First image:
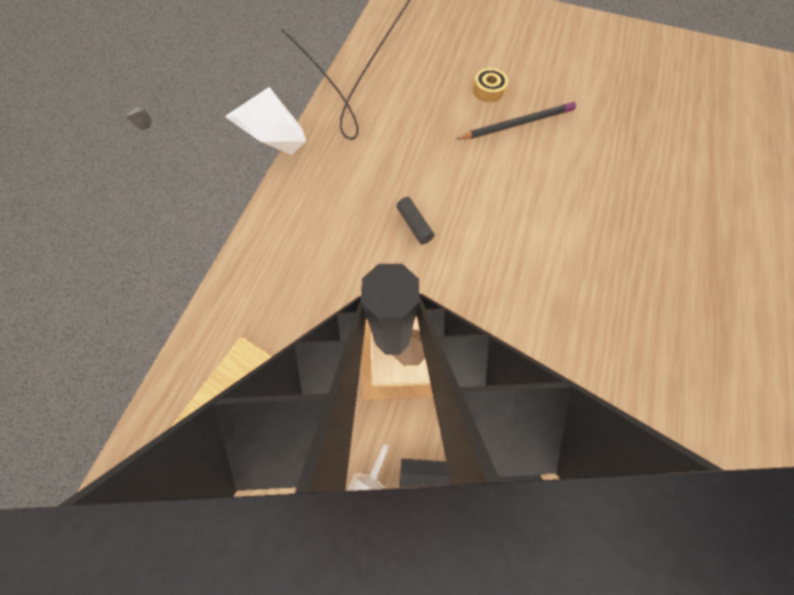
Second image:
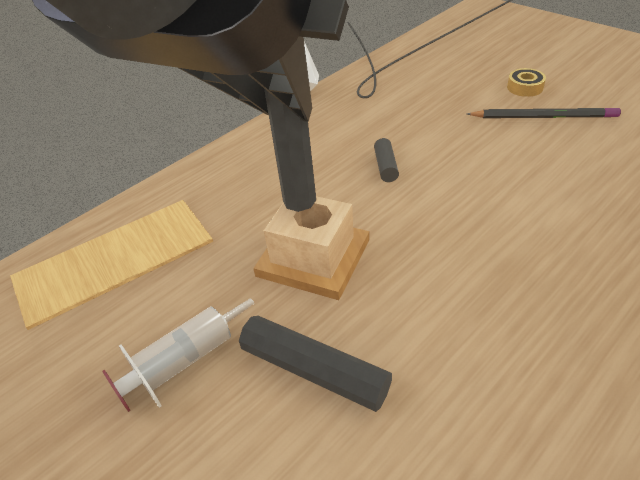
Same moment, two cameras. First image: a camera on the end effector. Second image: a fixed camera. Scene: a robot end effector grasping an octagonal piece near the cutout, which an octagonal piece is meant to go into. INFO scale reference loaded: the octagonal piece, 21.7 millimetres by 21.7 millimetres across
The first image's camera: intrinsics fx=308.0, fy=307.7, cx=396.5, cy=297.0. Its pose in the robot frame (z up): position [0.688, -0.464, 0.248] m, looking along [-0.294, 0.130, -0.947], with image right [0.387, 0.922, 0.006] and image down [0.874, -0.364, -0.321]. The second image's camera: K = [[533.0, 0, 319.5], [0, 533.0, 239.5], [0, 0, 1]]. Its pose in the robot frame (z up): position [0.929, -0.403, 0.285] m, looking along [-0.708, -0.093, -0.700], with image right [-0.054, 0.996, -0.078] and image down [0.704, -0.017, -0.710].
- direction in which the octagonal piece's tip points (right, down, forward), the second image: [0.08, 0.71, 0.70]
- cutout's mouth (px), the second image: (312, 215)
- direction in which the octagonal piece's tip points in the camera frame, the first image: [-0.01, 0.32, 0.95]
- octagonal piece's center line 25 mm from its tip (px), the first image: (391, 329)
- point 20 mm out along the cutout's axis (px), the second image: (310, 193)
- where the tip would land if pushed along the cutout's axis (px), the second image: (300, 207)
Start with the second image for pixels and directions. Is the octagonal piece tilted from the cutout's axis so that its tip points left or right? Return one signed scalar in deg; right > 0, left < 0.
0
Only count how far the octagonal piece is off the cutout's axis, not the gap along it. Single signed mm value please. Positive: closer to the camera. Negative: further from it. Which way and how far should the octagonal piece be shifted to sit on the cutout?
10.3
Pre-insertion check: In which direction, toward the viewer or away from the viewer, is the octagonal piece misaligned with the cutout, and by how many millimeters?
Away from the viewer, 10.3 mm
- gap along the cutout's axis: 6.1 mm
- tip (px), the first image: (392, 338)
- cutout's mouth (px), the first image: (410, 347)
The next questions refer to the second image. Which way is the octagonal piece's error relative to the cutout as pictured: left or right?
Left
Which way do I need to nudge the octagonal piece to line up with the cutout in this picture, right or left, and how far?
Right, 7.7 mm
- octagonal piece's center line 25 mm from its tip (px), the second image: (295, 171)
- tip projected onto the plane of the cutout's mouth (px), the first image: (392, 340)
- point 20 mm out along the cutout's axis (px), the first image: (411, 341)
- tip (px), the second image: (299, 200)
